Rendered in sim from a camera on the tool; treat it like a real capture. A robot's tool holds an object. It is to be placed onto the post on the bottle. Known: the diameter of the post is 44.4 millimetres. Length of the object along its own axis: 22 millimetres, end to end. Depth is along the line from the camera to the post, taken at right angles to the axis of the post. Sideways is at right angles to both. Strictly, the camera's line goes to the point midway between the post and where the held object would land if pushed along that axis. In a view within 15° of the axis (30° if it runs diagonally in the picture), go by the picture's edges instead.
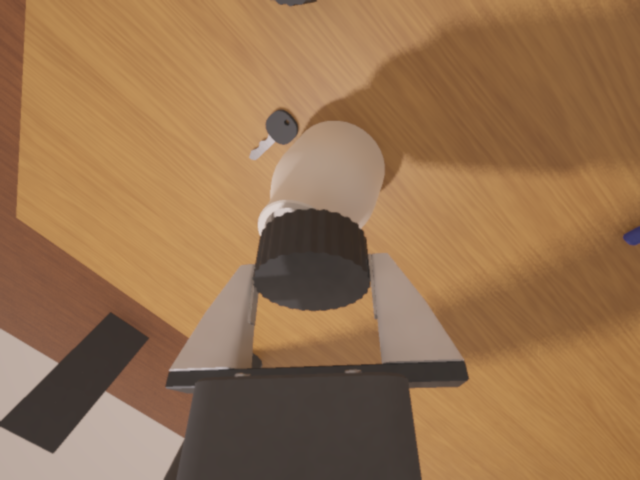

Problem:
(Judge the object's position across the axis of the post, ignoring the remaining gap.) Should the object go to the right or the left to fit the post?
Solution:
It should go to the left.
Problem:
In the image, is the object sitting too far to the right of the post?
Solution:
Yes
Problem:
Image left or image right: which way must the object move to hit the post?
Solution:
Image left
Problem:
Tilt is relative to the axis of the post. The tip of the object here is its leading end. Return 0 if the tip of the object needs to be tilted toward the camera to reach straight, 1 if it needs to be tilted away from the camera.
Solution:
1
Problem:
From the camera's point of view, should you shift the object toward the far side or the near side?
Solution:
The far side
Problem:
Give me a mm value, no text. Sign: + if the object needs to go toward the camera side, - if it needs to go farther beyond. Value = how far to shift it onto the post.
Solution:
-12
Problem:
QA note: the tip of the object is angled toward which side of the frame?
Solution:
Left
